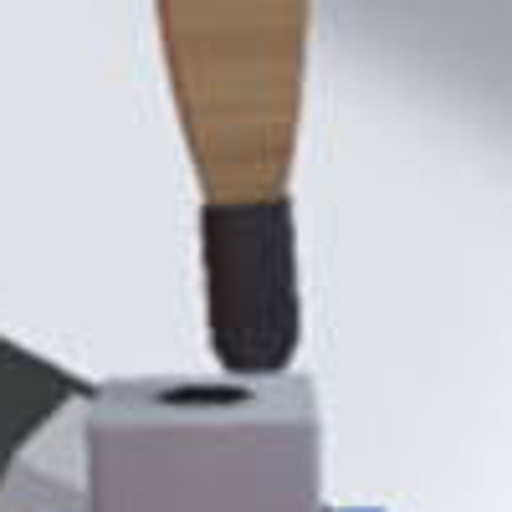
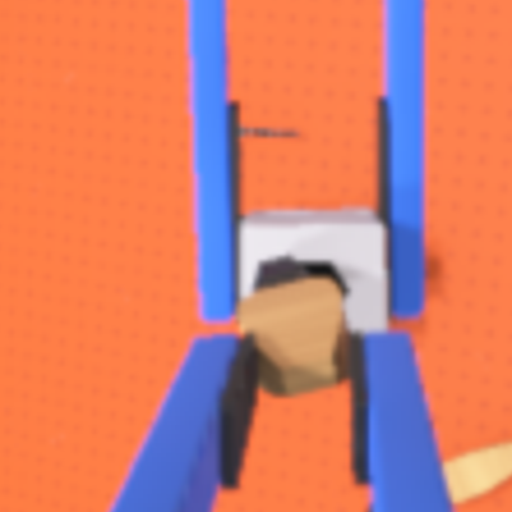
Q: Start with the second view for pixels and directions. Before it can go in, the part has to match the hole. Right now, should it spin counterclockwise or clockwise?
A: clockwise

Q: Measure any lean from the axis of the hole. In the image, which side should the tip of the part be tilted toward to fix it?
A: Right

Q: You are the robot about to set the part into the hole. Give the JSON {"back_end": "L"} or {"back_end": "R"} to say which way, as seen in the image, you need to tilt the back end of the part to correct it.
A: {"back_end": "L"}

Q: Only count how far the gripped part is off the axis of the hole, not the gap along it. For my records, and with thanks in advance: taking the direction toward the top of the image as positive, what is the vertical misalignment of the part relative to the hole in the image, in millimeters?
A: +2.4 mm

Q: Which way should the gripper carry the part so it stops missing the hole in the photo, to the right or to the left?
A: It should carry it to the right.
